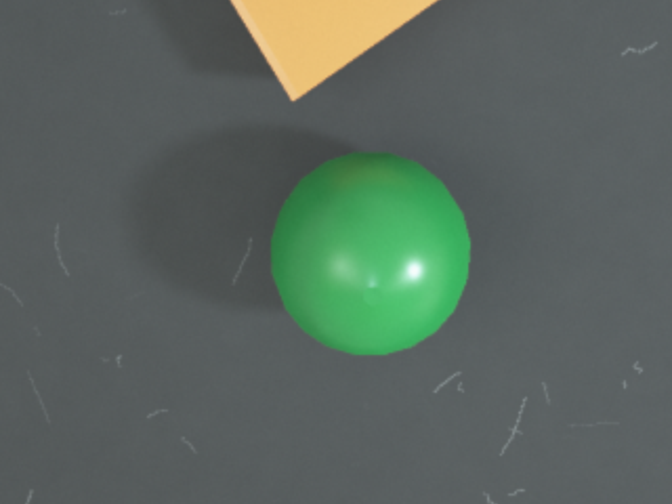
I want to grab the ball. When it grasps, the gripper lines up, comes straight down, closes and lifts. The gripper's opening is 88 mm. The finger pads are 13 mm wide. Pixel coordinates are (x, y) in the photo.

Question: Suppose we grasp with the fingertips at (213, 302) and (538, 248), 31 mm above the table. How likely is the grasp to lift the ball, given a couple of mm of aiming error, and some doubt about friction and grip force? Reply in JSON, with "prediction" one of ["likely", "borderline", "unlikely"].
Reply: {"prediction": "likely"}
